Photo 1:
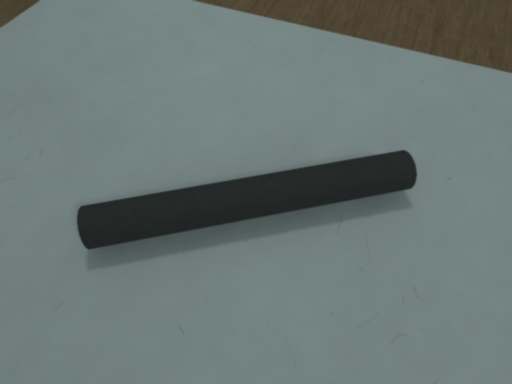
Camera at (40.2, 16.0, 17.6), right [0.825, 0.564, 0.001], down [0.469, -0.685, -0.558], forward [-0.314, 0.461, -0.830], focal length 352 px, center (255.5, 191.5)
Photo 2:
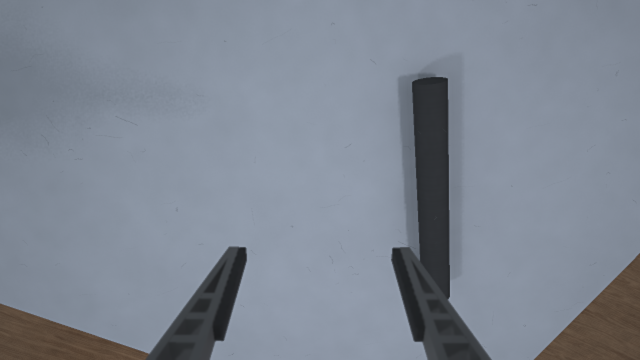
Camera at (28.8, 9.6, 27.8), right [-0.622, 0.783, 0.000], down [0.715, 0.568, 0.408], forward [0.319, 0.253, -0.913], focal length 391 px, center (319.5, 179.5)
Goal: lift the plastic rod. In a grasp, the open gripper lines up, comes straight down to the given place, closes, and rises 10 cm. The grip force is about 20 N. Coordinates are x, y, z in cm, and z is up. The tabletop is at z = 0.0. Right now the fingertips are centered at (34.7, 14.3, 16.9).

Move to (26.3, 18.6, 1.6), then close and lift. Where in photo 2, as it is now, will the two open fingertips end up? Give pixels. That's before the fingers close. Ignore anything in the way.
(415, 66) and (489, 67)

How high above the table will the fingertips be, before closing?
1.6 cm

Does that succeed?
No.

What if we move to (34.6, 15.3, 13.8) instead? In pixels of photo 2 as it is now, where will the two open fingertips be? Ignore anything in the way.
(282, 219) and (398, 219)

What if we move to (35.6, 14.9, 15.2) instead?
(254, 249) and (379, 250)

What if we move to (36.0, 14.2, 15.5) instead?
(233, 252) and (361, 252)

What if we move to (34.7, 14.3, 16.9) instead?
(247, 253) and (391, 253)

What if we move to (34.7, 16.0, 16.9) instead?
(289, 279) and (428, 280)

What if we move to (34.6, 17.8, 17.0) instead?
(331, 303) and (467, 303)

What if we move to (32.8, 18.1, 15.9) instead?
(369, 257) and (501, 257)

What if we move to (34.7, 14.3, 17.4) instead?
(244, 262) and (394, 262)
